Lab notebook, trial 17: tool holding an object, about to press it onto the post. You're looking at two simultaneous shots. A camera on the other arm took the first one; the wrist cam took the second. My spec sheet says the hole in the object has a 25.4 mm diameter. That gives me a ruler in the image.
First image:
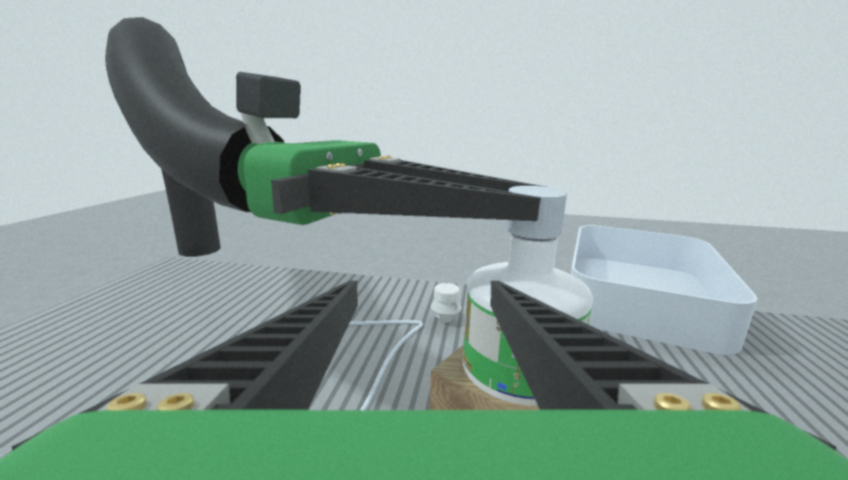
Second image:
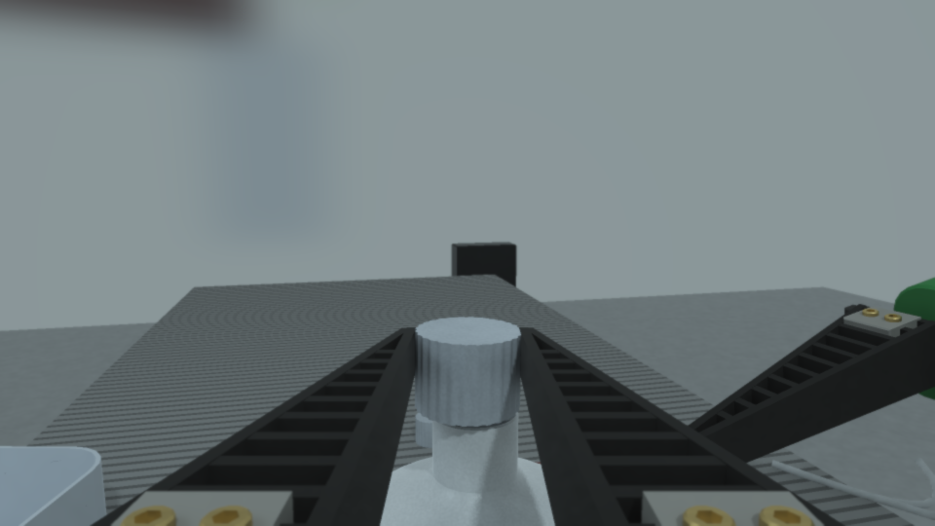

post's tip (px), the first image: [534, 235]
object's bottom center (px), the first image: [533, 230]
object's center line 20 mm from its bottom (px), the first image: [537, 195]
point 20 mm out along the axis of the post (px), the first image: [538, 199]
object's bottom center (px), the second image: [467, 404]
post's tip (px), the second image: [475, 410]
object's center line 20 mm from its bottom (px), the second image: [468, 337]
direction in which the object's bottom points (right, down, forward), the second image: [-0.02, 0.99, 0.15]
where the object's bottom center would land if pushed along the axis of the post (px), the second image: [467, 412]
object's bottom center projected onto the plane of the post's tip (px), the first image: [532, 234]
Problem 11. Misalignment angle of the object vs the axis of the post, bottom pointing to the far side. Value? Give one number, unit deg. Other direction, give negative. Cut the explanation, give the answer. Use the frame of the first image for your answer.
1
